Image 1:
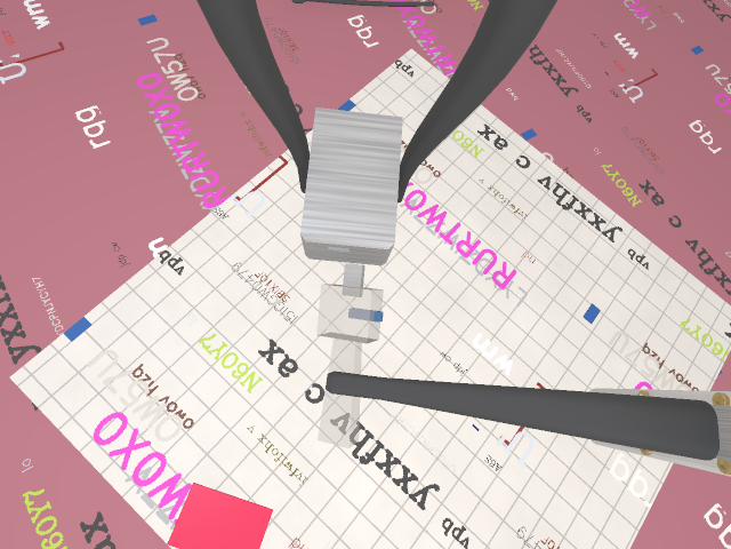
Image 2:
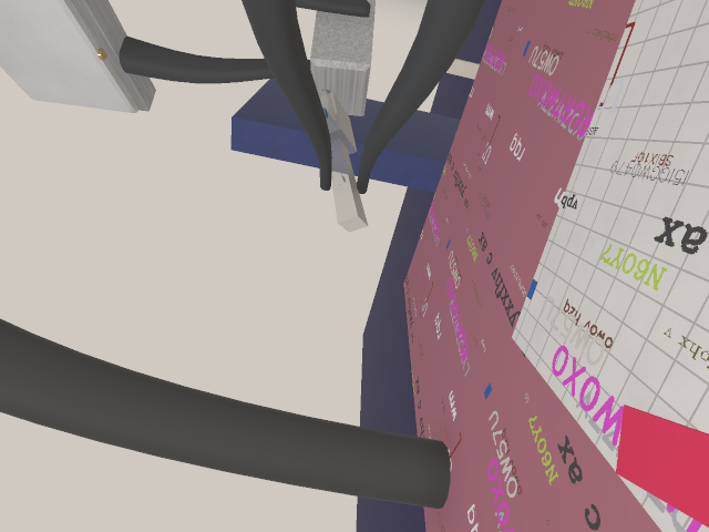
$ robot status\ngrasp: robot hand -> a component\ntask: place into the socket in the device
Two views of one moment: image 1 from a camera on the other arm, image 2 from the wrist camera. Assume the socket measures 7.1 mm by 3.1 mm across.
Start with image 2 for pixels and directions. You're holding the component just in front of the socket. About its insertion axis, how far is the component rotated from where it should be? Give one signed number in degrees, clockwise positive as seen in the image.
-24.8°
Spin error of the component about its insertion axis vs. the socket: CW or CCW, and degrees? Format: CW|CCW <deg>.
CCW 24.8
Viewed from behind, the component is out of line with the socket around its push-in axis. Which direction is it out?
Counterclockwise
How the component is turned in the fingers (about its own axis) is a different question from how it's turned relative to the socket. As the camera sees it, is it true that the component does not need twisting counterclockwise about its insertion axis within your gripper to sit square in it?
Yes
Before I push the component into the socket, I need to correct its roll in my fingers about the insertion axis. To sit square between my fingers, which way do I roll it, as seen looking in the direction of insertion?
Clockwise
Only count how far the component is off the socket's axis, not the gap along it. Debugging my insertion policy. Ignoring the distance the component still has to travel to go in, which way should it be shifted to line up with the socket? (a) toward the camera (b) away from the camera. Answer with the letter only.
b
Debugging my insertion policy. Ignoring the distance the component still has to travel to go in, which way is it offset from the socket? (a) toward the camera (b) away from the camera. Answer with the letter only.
a
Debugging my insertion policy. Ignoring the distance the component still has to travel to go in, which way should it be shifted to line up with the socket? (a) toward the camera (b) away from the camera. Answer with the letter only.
b
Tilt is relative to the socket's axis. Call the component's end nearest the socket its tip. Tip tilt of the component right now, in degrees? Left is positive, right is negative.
+15.0°
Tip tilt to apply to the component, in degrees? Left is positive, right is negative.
-15.0°
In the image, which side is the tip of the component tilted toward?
Left
